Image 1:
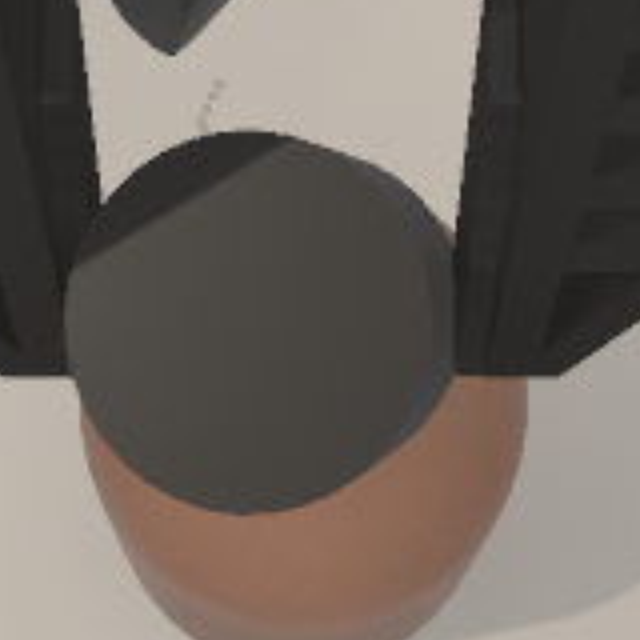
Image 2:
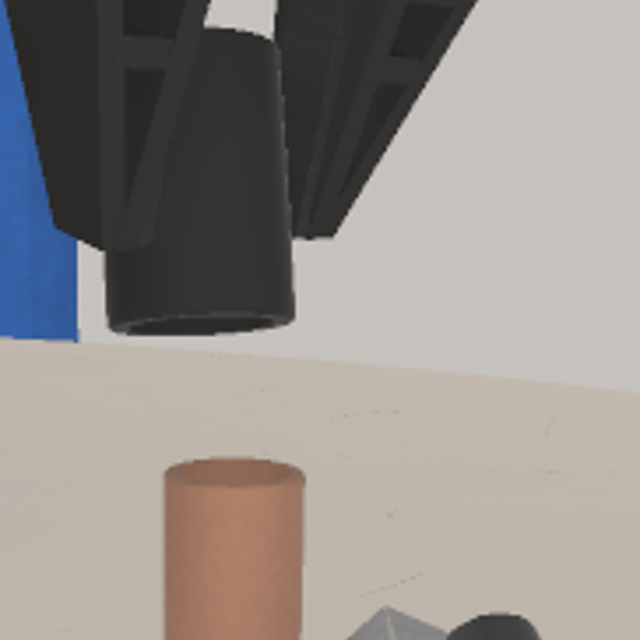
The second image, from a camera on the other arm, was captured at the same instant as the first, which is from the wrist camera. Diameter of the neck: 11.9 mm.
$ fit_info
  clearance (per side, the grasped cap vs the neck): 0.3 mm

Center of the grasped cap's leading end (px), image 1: (309, 315)
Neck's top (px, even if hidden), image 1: (310, 281)
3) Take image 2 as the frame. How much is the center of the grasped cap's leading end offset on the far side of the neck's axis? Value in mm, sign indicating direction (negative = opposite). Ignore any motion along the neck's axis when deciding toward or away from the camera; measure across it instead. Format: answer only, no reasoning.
3.1
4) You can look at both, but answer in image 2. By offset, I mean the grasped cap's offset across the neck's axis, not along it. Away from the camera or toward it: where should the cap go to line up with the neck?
Toward it
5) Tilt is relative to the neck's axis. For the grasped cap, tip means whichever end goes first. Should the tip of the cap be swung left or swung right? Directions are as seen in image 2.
It should be swung left.
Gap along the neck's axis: 11.9 mm
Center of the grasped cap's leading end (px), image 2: (201, 325)
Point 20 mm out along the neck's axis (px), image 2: (234, 231)
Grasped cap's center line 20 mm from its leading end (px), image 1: (258, 324)
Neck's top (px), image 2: (234, 471)
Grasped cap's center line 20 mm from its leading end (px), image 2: (188, 96)
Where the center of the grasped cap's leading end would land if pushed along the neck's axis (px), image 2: (201, 464)
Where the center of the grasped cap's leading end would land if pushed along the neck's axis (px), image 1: (307, 358)
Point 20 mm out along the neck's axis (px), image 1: (314, 193)
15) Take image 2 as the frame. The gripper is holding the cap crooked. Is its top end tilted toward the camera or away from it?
away
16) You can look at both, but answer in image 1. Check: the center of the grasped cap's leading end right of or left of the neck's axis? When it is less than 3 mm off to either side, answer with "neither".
neither
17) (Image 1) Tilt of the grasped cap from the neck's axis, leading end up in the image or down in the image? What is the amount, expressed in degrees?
Up, 11.9°
